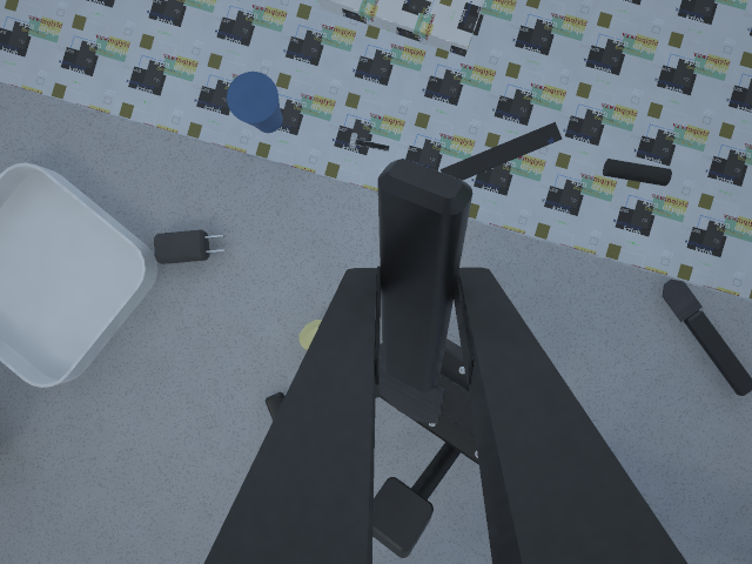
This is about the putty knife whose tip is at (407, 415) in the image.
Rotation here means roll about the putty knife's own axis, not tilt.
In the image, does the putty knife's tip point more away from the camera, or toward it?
Away

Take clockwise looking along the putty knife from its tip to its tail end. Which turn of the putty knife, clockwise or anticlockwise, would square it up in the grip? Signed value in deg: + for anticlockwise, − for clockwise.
-29
